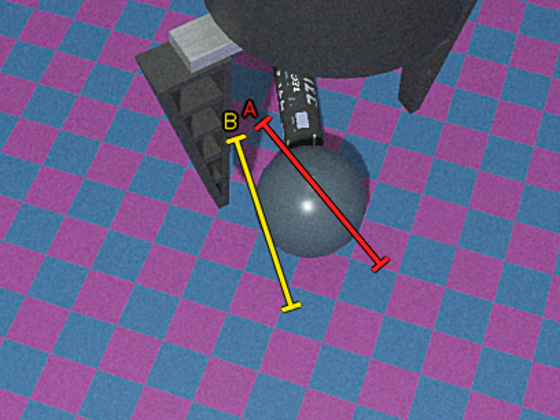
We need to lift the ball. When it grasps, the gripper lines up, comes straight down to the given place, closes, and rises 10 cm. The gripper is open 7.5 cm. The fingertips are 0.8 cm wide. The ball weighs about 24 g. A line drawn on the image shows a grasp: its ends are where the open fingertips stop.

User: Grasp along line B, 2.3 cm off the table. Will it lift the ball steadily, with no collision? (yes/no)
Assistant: no
